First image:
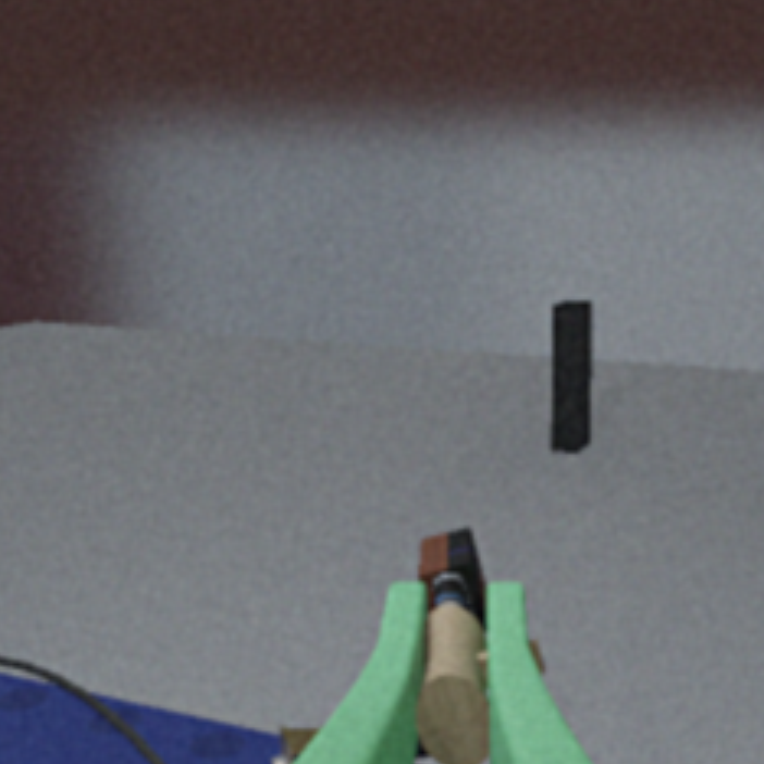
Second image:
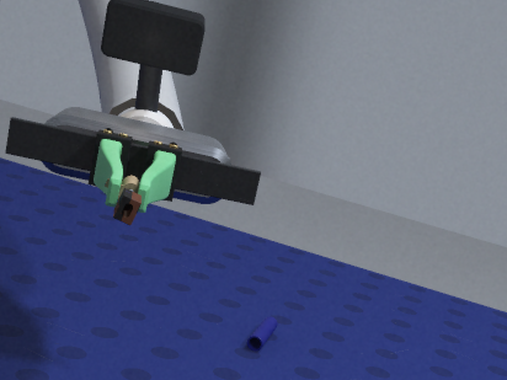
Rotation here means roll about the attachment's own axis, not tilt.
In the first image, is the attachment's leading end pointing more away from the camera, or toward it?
Away
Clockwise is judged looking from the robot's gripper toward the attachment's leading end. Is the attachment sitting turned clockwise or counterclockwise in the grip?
Counterclockwise
